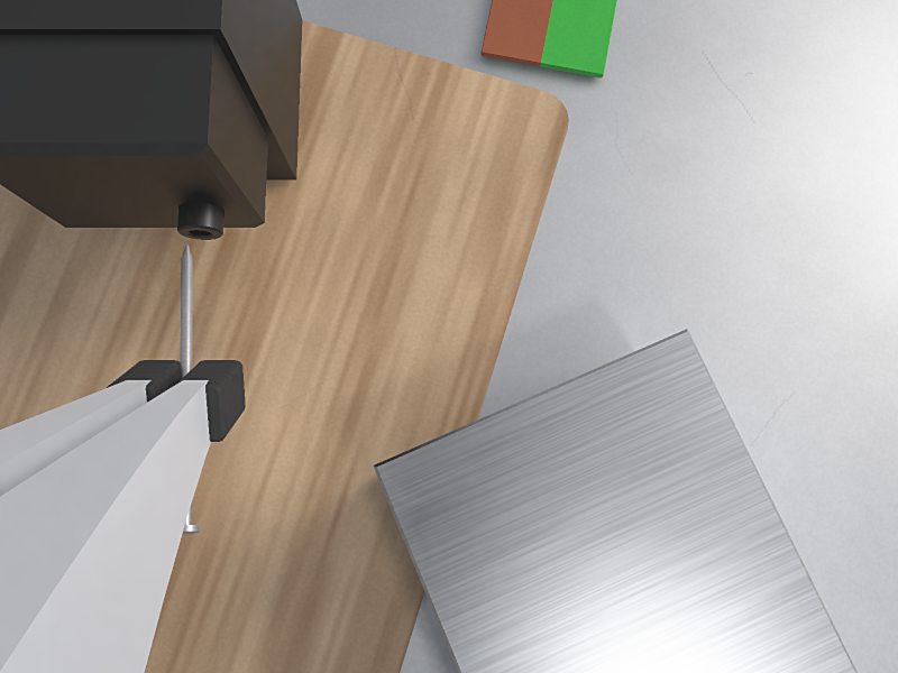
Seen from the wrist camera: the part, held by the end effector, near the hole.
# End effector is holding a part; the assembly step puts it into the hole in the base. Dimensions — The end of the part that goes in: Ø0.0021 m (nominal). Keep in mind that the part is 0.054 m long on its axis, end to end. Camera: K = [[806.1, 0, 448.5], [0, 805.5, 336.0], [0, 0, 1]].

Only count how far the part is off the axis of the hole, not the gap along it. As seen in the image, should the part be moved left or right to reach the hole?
Right
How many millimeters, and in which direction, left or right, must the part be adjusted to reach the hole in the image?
2.3 mm, right
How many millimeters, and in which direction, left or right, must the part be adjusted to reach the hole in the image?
2.3 mm, right
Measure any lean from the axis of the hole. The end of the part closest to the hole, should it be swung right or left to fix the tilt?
It should be swung right.
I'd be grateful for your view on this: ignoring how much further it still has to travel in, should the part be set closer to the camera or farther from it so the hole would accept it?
farther
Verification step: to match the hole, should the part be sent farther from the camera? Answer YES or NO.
YES
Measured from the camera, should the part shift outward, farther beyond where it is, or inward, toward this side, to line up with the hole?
Outward
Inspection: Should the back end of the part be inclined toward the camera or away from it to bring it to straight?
The back end should be inclined 10° away from the camera.
